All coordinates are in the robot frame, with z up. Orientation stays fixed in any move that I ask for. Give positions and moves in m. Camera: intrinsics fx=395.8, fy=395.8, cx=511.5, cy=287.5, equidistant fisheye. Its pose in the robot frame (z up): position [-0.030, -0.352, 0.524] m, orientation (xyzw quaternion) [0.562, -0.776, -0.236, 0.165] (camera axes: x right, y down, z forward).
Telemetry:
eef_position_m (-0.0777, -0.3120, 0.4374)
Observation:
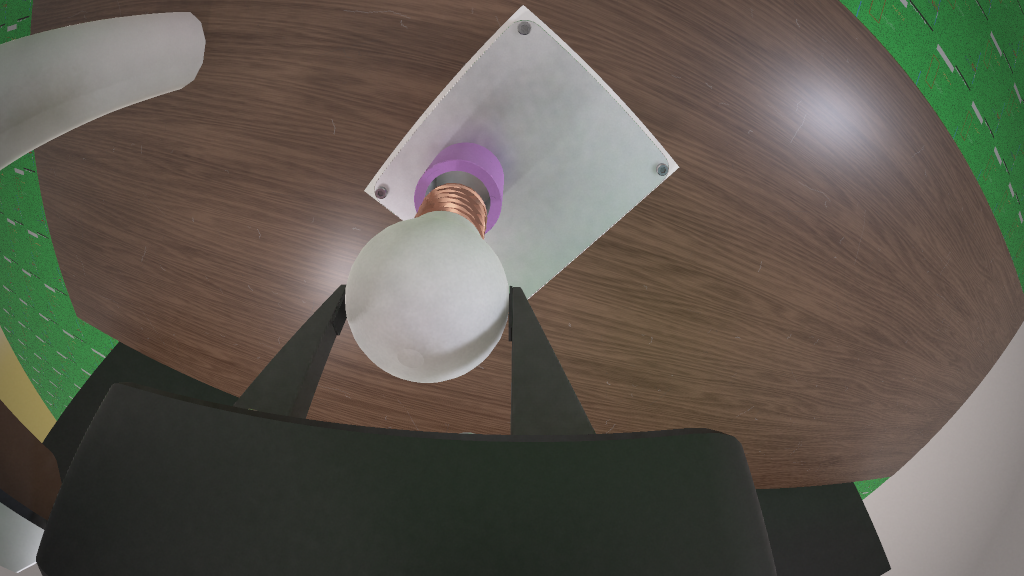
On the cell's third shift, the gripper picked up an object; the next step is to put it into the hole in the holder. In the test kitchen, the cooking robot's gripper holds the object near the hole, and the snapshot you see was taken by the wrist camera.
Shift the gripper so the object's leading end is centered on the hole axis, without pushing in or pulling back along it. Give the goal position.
(-0.0776, -0.3116, 0.4374)
